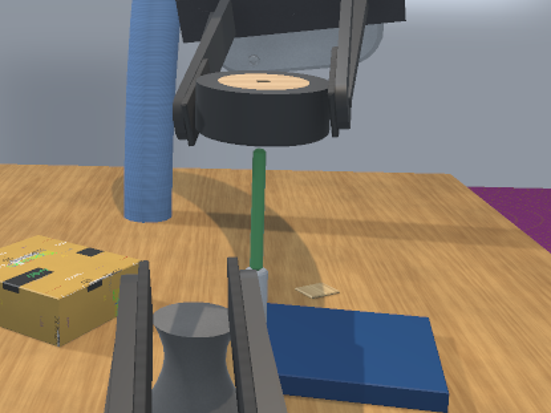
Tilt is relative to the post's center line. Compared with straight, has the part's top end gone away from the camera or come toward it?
Toward

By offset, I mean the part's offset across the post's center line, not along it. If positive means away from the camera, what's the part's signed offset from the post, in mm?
-4.7 mm

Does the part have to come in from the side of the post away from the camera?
No
